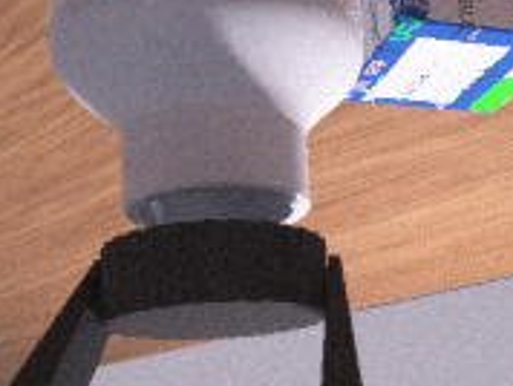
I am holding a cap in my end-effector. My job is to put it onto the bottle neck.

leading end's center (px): (215, 250)
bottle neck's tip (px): (217, 213)
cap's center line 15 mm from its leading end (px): (219, 316)
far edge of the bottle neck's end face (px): (218, 236)
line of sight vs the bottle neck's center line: 74°
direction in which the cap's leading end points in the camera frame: [-0.08, -0.98, 0.18]
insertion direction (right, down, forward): [-0.07, -0.98, 0.18]
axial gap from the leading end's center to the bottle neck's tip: 10.1 mm
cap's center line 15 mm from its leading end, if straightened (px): (218, 316)
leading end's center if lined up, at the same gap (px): (219, 255)
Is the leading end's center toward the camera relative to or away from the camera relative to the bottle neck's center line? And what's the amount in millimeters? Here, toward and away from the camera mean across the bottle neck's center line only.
Hard to tell from this view: probably between 9.0 mm toward and 1.0 mm away. A closer look or another angle would help.
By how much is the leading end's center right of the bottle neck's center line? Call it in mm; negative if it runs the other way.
-0.8
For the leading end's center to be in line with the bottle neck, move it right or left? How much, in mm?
right, 0.8 mm
